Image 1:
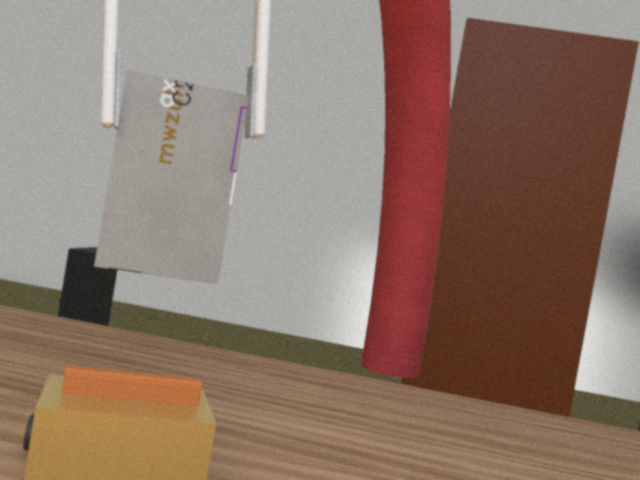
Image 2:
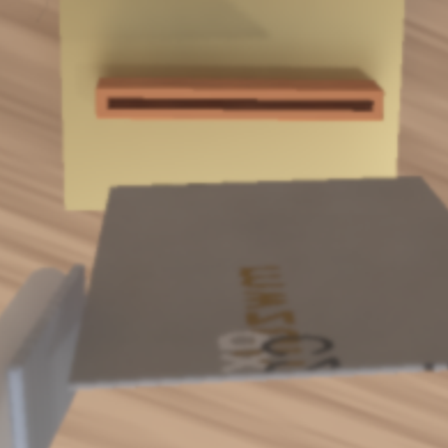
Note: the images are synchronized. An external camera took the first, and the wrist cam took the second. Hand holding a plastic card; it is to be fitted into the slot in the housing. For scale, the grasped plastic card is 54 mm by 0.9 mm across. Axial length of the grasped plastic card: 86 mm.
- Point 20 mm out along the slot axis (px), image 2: (247, 125)
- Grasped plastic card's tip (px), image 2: (267, 183)
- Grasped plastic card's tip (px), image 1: (157, 275)
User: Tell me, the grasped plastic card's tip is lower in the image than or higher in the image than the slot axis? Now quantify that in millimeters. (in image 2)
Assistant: Lower, 5 mm
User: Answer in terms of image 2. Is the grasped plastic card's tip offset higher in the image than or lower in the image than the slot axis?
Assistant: Lower
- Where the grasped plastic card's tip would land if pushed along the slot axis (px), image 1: (140, 377)
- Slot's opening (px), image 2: (242, 104)
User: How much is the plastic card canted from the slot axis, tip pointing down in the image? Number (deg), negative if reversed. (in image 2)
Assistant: +1.3
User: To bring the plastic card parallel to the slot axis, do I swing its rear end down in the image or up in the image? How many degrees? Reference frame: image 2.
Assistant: Down, 1.3°
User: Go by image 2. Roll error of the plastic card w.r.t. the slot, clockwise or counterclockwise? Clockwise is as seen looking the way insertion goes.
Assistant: Counterclockwise
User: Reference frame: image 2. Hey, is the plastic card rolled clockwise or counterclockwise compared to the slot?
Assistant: Counterclockwise
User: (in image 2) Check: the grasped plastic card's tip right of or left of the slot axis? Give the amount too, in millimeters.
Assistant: Right, 2 mm
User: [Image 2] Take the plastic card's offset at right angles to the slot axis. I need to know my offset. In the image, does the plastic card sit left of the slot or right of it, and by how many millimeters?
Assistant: Right of it, 2 mm
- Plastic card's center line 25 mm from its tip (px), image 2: (279, 221)
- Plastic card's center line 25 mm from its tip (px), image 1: (166, 219)
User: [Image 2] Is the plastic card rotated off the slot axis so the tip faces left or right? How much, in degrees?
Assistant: Left, 0.1°
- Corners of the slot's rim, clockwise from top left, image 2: (106, 97), (374, 100), (373, 111), (106, 109)
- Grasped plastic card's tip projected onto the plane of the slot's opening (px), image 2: (252, 126)
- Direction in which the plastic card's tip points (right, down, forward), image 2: [-0.13, -0.25, 0.96]
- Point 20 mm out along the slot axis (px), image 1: (142, 330)
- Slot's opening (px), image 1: (135, 374)
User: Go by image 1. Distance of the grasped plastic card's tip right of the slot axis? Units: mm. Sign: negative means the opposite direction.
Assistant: +2
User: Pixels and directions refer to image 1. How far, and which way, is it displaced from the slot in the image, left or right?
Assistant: 2 mm right
